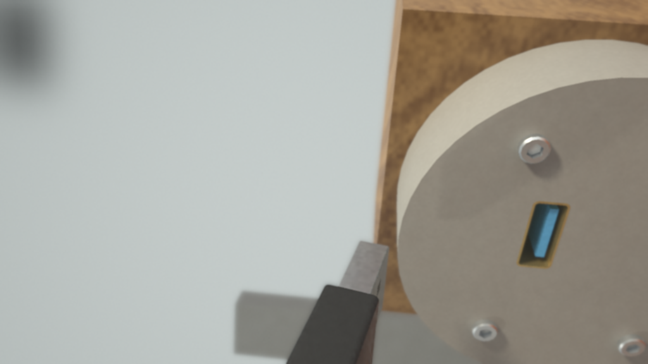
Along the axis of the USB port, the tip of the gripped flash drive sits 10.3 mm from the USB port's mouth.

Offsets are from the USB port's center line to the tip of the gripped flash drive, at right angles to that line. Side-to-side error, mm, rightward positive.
-26.4 mm
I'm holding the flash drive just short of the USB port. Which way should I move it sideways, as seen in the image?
Right.
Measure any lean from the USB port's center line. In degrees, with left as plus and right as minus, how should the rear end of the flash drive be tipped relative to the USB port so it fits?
-11°
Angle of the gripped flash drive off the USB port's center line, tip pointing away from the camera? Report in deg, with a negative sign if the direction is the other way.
6
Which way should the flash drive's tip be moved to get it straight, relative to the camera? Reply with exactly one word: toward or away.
toward
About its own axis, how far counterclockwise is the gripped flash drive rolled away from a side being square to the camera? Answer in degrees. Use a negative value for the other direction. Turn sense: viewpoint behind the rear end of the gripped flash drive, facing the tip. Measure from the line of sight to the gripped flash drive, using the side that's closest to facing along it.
13
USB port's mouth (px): (542, 236)
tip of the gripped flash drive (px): (371, 274)
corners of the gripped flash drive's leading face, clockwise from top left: (359, 238), (389, 245), (382, 308), (354, 301)
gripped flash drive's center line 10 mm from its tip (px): (353, 319)
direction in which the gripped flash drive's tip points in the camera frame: [0.31, -0.47, 0.83]
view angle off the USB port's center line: 40°
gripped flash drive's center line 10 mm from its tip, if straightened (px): (368, 324)
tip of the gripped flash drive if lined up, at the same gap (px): (558, 279)
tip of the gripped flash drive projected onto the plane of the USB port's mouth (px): (373, 233)
